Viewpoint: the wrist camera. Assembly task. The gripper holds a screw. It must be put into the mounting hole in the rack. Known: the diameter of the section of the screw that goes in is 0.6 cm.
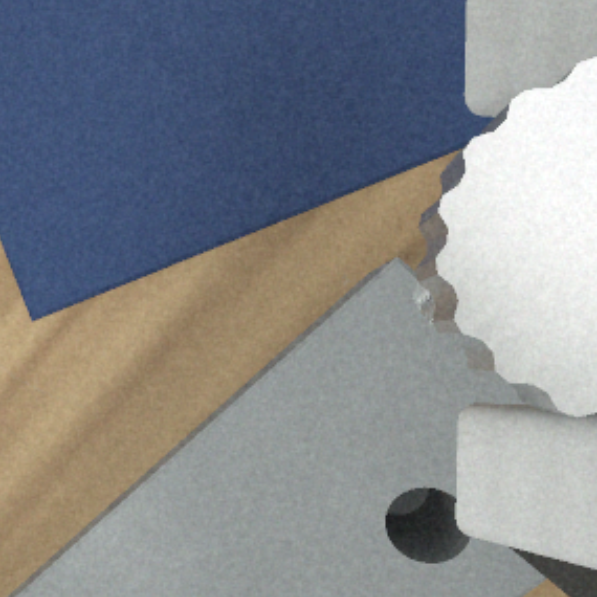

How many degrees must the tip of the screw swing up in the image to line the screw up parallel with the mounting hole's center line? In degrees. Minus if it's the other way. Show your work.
Tip at [456, 293]
30 mm back along its center line: [568, 262]
If it were straight, that would be at [568, 271]
The difference has a component of 8.7 px up in the image
At about 20.75 px/mm, that's 8.7 / 20.75 = 0.4 mm
Its tail end leans asin(0.4 / 30) = 1° that way, so its tip points down in the image
Answer: 1
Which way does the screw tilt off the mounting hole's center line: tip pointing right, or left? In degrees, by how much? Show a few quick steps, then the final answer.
Tip at [456, 293]
30 mm back along its center line: [568, 262]
If it were straight, that would be at [568, 271]
The difference has a component of 0.6 px right
At about 24.94 px/mm, that's 0.6 / 24.94 = 0.0 mm
Its tail end leans asin(0.0 / 30) = 0° that way
Answer: 0 degrees
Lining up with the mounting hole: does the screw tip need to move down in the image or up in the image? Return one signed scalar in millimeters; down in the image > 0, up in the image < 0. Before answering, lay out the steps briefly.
Tip at [456, 293], mounting hole at [427, 525]
Gap along the axis ≈ 14.7 mm
Pushed straight in, it lands at [428, 298]
Its miss has a component of 226.5 px up in the image
Scale that way ≈ 10.99 px/mm
Offset = 226.5 / 10.99 = 20.6 mm
Answer: 20.6
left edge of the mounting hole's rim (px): [385, 522]
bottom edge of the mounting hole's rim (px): [427, 563]
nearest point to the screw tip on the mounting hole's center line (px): [456, 561]
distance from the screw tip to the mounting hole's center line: 20.6 mm
